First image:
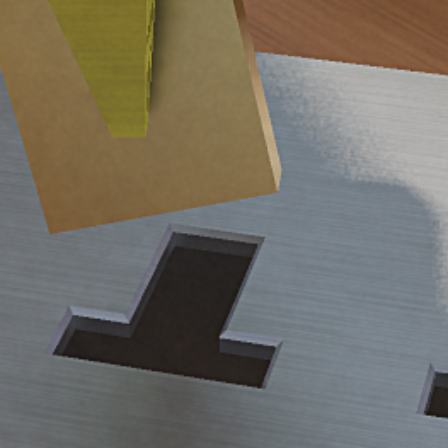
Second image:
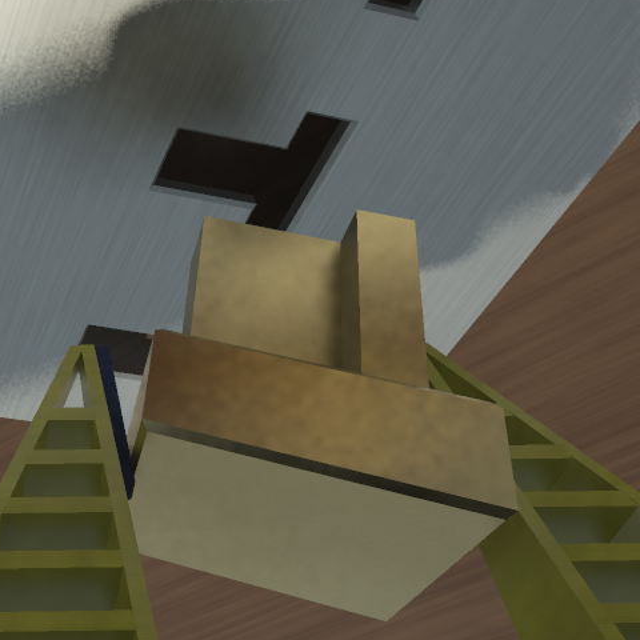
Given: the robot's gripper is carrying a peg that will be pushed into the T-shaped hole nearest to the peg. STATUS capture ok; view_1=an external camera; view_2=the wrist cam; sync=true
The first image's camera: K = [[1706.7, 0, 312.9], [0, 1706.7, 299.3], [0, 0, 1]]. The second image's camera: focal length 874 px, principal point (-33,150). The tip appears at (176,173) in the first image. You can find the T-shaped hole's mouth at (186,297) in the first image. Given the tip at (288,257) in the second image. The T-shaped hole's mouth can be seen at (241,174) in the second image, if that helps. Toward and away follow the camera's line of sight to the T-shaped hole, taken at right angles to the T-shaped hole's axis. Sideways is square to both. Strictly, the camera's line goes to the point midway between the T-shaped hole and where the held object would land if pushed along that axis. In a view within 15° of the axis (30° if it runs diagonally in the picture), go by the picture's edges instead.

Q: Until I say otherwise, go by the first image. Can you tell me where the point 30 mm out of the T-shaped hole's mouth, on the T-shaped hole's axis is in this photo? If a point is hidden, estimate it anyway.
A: (173,130)
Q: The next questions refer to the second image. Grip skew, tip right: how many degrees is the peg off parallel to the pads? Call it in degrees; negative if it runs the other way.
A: 16.5
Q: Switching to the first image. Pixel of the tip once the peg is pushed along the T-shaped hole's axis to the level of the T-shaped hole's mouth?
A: (186,303)
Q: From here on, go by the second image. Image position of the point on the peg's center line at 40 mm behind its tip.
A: (280,480)
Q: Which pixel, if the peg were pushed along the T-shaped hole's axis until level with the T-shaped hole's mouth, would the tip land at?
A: (249,174)
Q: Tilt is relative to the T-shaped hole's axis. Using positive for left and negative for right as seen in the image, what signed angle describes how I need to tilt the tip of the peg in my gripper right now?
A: 20.2°
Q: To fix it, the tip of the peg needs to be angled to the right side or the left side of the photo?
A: It needs to be angled to the left side.
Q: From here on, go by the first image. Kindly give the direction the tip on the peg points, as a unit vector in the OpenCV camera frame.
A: [0.21, 0.89, 0.40]
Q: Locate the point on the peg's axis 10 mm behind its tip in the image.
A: (158,105)
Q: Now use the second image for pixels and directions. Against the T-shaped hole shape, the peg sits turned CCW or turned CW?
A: CCW
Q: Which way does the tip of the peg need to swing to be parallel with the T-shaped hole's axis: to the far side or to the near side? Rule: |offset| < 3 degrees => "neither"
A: neither
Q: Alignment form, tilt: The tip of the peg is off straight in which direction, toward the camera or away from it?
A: The tip is off straight by 2.2° toward the camera.
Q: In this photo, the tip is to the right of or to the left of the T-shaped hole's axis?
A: right
